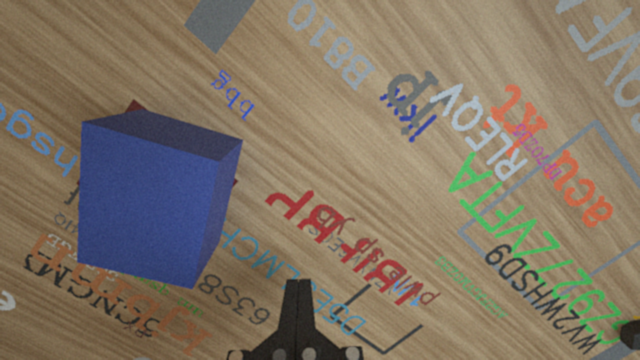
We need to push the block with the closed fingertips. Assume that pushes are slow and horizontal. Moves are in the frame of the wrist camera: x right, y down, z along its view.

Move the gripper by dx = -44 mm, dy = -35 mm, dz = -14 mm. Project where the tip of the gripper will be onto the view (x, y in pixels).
[191, 222]

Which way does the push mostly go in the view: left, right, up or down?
left

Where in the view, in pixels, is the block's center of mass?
[166, 196]

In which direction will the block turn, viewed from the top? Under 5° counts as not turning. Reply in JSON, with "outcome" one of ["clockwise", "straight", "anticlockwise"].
{"outcome": "straight"}
